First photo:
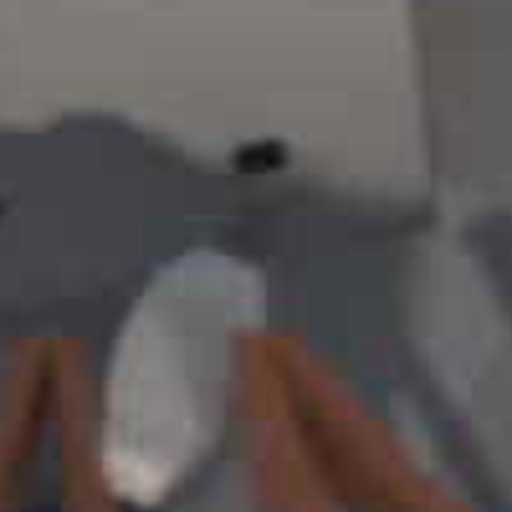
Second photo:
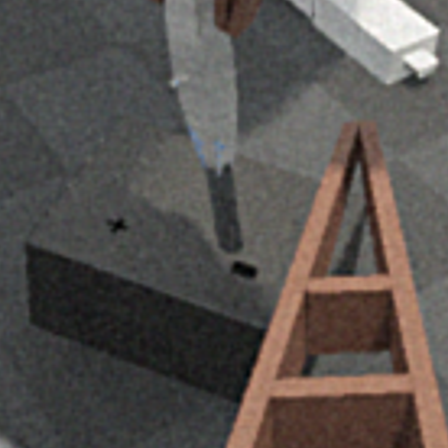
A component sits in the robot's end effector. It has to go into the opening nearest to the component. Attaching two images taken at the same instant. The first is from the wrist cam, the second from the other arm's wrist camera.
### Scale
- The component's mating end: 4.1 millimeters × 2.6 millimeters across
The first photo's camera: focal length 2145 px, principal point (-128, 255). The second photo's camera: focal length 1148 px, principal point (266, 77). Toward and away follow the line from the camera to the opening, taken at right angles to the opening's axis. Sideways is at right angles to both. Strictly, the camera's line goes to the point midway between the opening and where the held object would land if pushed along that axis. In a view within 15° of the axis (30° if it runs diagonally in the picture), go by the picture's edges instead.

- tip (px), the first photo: (253, 218)
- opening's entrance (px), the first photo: (259, 157)
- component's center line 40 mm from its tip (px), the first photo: (155, 414)
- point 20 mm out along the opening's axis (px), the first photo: (311, 269)
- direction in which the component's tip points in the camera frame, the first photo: [0.30, -0.29, 0.91]
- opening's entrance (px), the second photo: (244, 270)
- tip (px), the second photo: (230, 247)
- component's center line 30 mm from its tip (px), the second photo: (202, 62)
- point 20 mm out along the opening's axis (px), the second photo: (254, 175)
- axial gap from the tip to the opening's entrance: 6 mm
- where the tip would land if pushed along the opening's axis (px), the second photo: (227, 275)
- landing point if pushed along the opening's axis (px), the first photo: (239, 186)
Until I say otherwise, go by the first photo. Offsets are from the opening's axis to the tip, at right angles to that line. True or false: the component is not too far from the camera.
False
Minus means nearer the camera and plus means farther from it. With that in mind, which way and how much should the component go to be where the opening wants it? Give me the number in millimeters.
-1 mm
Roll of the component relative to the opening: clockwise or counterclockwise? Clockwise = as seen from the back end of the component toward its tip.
clockwise
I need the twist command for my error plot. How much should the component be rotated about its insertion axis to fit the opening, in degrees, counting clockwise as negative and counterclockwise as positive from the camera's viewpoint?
27°
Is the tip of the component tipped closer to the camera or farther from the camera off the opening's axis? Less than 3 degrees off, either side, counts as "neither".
farther
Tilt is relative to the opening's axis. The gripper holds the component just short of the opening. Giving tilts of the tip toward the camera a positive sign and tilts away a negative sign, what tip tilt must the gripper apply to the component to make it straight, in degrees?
+14°
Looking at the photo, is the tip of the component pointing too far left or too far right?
It's pointing too far right.
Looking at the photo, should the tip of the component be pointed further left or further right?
It should be pointed further left.
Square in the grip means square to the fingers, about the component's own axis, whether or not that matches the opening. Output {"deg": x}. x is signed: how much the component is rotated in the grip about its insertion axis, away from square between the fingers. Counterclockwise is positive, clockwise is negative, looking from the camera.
{"deg": -19}
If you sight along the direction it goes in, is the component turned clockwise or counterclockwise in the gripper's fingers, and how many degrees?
Clockwise, 19 degrees
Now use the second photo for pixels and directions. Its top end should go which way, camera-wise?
Toward the camera.
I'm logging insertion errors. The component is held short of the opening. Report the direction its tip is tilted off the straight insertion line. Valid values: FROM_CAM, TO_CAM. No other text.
TO_CAM
